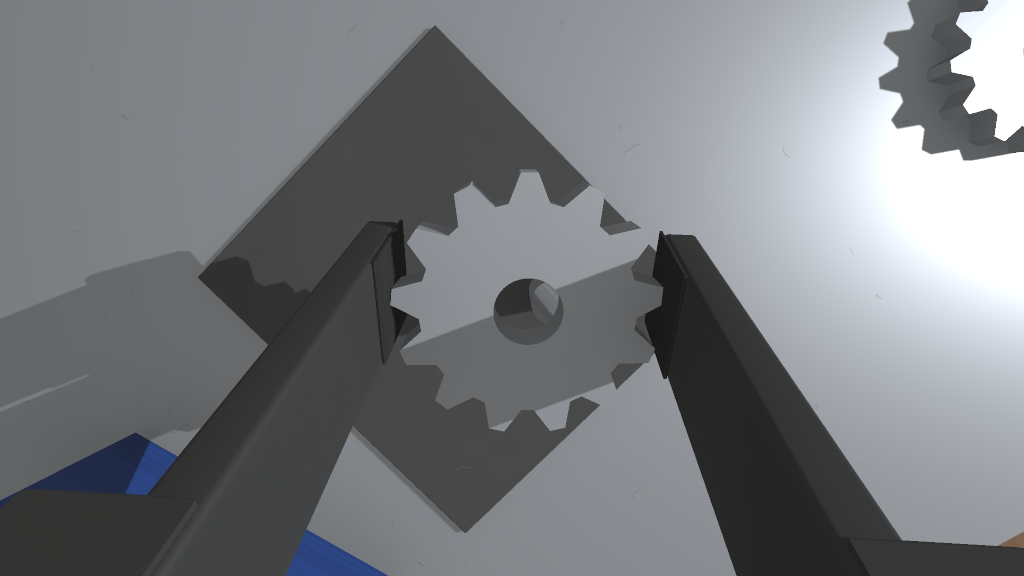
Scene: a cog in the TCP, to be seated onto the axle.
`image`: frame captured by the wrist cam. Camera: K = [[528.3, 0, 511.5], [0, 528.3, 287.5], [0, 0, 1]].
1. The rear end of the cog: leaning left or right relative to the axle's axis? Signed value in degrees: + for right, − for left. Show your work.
Leading end at (526, 298)
10 mm back along its center line: (528, 312)
If it were straight, that would be at (526, 303)
The difference has a component of 1.7 px right
At about 4.64 px/mm, that's 1.7 / 4.64 = 0.4 mm
Its rear end leans asin(0.4 / 10) = 2° that way, so its leading end points left
Answer: +2
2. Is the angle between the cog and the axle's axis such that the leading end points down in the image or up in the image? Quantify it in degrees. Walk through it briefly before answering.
Leading end at (526, 298)
10 mm back along its center line: (528, 312)
If it were straight, that would be at (526, 303)
The difference has a component of 8.8 px down in the image
At about 4.6 px/mm, that's 8.8 / 4.6 = 1.9 mm
Its rear end leans asin(1.9 / 10) = 11° that way, so its leading end points up in the image
Answer: 11° up
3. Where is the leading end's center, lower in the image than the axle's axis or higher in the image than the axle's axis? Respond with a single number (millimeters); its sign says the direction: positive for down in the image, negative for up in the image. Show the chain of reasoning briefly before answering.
Leading end at (526, 298), axle at (553, 302)
Gap along the axis ≈ 19.8 mm
Pushed straight on, it lands at (525, 290)
Its miss has a component of 12.1 px up in the image
Scale that way ≈ 3.66 px/mm
Offset = 12.1 / 3.66 = 3.3 mm
Answer: -3.3
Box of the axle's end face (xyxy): [531, 281, 574, 324]
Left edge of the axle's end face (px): (531, 302)
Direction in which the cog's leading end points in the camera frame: [-0.02, -0.28, 0.96]
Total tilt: 11°
